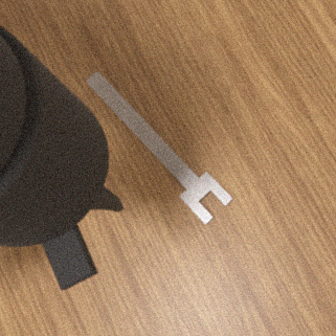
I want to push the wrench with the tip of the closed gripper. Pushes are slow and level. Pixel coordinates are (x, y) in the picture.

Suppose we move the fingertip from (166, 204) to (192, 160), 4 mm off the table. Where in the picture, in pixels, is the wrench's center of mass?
(159, 148)

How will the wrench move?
It slides, and turns counterclockwise by about 15° (seen from above).
